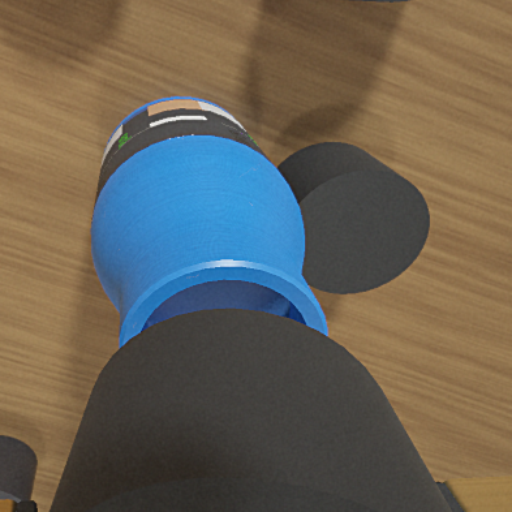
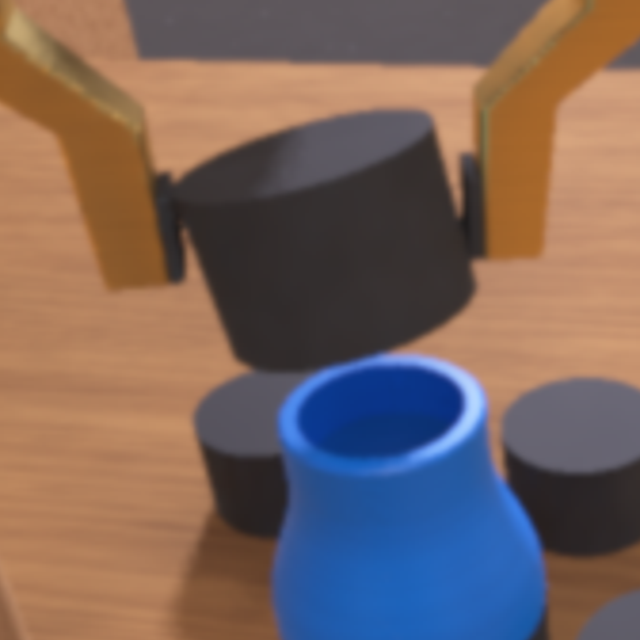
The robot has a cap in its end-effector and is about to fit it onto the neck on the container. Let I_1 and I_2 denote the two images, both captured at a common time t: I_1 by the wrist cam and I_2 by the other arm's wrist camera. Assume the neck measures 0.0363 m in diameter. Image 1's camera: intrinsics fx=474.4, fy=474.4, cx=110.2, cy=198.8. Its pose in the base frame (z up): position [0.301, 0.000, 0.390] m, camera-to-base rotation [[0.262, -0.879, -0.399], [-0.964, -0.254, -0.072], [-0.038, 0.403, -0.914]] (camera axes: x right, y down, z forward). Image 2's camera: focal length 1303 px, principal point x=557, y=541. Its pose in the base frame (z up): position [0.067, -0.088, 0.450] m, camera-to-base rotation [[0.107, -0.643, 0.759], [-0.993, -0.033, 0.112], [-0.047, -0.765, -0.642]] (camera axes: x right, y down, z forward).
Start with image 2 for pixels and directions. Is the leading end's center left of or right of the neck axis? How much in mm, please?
Left, 1.9 mm
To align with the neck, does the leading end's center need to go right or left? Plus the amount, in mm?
Right, 1.9 mm
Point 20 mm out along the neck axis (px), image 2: x=365, y=307
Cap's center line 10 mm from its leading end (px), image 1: x=238, y=507
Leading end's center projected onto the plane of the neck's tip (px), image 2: x=370, y=410
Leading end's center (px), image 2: x=355, y=315
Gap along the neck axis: 18.7 mm
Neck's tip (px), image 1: x=222, y=351
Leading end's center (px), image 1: x=232, y=444
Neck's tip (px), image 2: x=381, y=409
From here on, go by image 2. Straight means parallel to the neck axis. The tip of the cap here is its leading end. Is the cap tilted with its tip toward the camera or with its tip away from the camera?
It's tilted 10° with its tip toward the camera.
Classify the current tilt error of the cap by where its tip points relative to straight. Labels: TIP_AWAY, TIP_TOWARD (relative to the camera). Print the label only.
TIP_TOWARD
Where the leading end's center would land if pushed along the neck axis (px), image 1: x=211, y=350
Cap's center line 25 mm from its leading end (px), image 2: x=307, y=167
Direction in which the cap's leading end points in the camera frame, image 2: [0.22, 0.83, 0.52]
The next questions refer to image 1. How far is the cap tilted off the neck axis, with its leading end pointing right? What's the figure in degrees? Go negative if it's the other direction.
6
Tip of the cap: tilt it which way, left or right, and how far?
6° to the left
